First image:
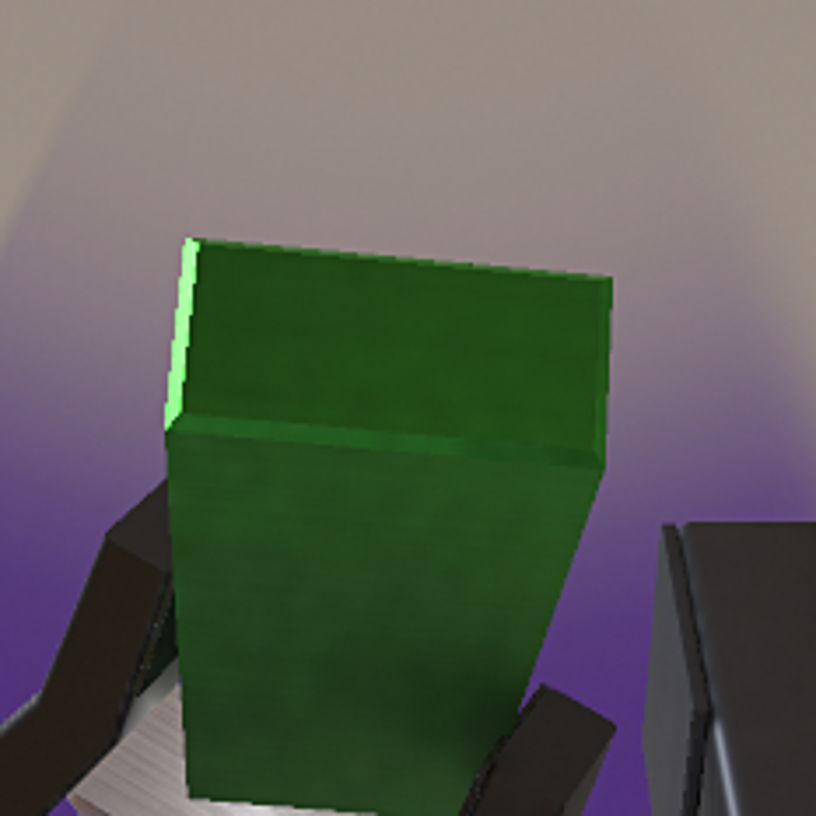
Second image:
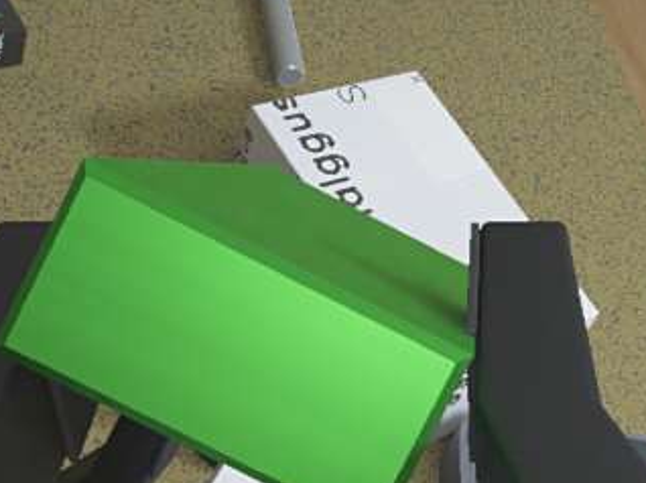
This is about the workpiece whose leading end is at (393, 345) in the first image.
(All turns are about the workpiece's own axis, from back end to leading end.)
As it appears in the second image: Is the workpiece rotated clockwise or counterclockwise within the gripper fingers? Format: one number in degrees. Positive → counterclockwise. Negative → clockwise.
-27.3
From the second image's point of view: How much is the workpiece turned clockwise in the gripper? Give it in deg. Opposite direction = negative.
27.3
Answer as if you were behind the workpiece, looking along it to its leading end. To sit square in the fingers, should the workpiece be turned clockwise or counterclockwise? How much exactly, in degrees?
counterclockwise, 27.3 degrees
